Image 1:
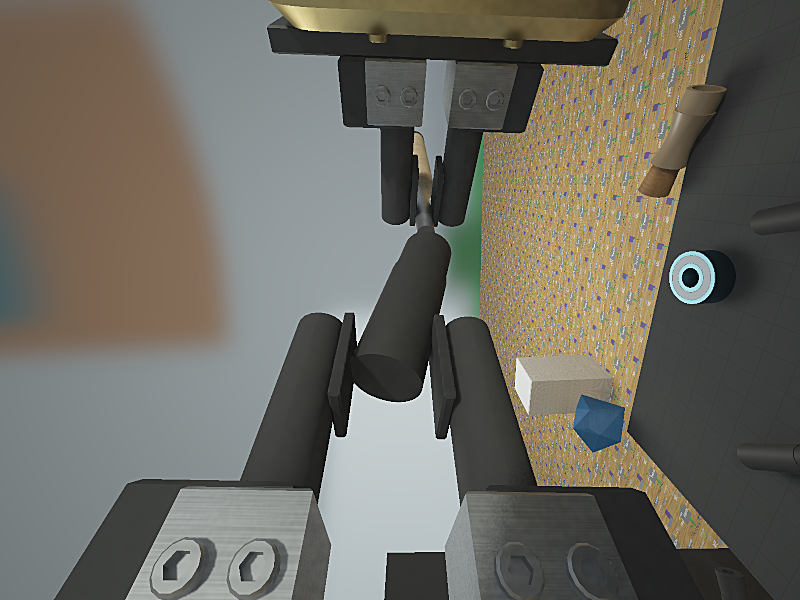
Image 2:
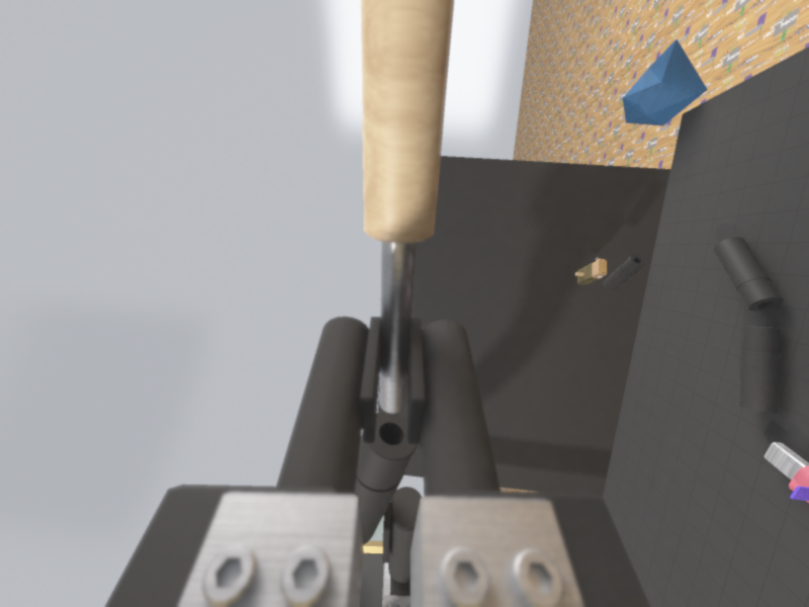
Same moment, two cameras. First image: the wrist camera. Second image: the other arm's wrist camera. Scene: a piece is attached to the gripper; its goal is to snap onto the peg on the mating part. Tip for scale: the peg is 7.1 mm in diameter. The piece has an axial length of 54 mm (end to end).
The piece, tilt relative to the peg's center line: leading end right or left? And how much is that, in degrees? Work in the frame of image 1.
Right, 14.1 degrees
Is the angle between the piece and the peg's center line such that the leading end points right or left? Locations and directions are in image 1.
Right
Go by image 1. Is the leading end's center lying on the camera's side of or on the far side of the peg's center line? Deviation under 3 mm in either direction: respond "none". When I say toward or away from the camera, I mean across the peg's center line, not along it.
none
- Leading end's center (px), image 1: (427,251)
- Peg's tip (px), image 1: (425,234)
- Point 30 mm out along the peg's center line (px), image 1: (431,280)
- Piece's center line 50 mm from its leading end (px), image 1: (389,365)
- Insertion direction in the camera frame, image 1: [0.00, -0.63, 0.78]
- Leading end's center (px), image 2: (391,433)
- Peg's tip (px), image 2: (392,403)
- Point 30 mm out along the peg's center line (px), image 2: (390,471)
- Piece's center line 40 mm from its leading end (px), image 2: (362,501)
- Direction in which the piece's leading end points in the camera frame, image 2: [0.28, -0.82, -0.51]
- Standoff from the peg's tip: 12.6 mm
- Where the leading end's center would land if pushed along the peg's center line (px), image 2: (392,402)
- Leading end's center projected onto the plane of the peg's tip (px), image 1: (425,234)
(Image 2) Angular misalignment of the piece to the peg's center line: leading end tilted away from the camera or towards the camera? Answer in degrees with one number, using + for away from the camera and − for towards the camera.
-2.9
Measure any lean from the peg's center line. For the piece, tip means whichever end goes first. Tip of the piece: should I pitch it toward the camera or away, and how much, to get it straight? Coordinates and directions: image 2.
Away, 2.9°
